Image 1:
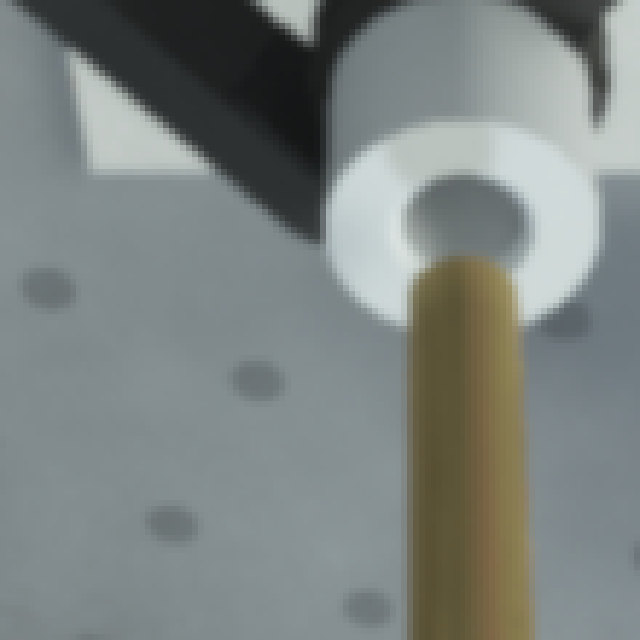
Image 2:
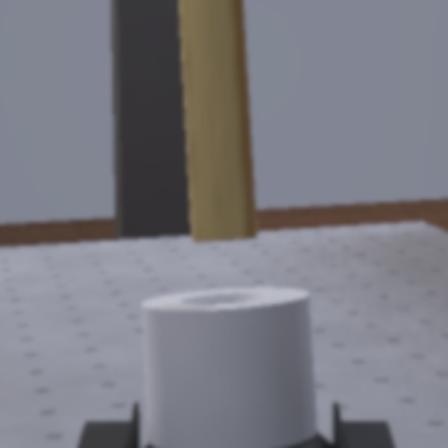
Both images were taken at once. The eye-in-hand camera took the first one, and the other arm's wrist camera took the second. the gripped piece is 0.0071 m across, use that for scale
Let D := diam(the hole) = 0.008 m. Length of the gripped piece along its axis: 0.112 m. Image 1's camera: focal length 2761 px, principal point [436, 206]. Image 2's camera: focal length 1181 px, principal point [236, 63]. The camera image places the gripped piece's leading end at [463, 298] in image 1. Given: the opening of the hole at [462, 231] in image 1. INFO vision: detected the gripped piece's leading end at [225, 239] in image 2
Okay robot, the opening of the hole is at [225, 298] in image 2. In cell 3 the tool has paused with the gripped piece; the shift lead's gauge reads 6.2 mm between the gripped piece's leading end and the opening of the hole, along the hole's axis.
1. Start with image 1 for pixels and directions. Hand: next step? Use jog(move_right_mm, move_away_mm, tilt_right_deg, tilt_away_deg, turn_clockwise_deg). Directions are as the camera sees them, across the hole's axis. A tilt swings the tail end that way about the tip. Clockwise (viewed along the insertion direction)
jog(0.0, -0.4, 0, -1, 0)
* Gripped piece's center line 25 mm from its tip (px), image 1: [470, 592]
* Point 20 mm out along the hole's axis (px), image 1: [466, 445]
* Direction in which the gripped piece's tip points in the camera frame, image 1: [-0.01, -0.63, 0.78]
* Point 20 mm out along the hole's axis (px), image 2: [213, 110]
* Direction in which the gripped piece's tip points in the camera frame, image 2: [0.06, 0.99, -0.09]
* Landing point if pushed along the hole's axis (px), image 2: [228, 297]
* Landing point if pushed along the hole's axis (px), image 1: [462, 236]

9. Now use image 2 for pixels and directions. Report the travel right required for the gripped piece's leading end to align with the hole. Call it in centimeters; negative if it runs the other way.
0.0
